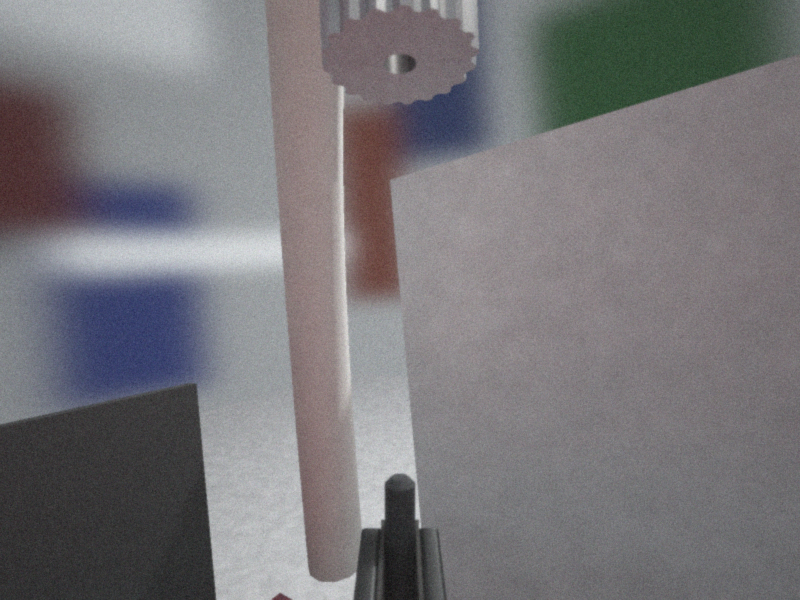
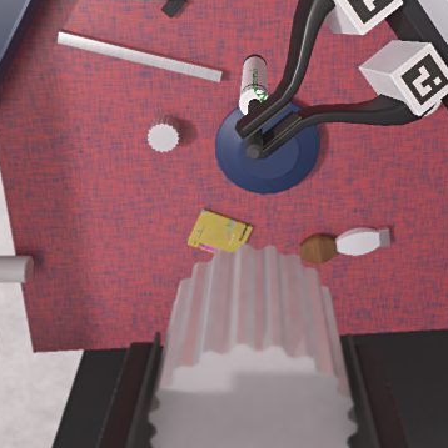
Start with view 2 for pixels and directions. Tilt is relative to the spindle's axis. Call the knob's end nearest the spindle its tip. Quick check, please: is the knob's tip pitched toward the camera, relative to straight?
Yes

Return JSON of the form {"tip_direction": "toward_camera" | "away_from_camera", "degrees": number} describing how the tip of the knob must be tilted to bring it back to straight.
{"tip_direction": "away_from_camera", "degrees": 3}
